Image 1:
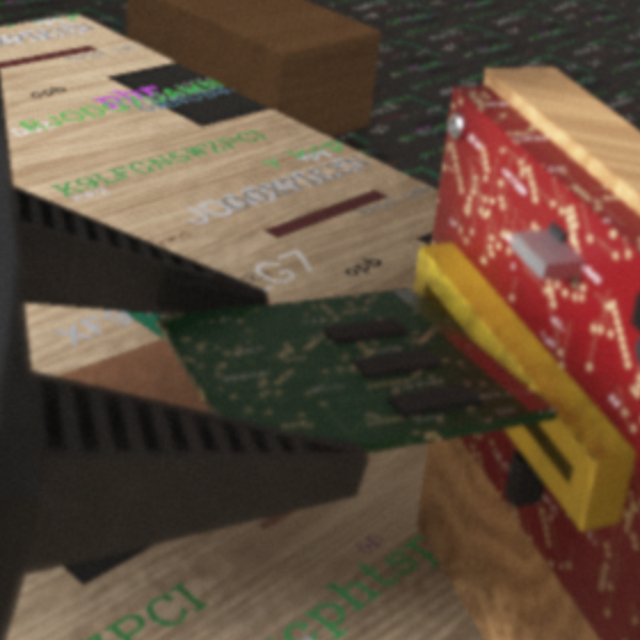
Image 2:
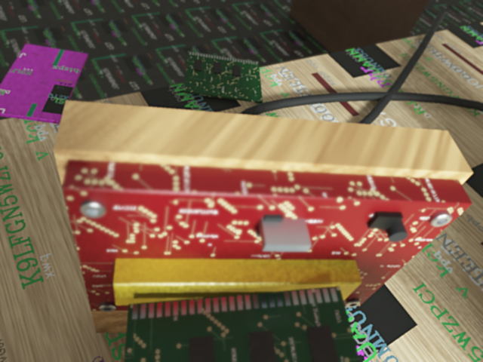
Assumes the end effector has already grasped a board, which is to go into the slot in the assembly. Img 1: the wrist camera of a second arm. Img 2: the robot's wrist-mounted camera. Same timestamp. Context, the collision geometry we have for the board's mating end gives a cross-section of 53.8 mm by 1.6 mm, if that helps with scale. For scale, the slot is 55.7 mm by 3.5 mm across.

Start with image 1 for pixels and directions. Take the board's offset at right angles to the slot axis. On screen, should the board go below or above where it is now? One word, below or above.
below

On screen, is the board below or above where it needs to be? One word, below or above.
above

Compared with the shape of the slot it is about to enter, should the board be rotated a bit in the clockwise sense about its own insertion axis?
Yes

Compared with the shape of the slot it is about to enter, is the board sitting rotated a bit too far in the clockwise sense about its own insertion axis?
No

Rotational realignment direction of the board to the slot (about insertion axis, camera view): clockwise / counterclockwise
clockwise
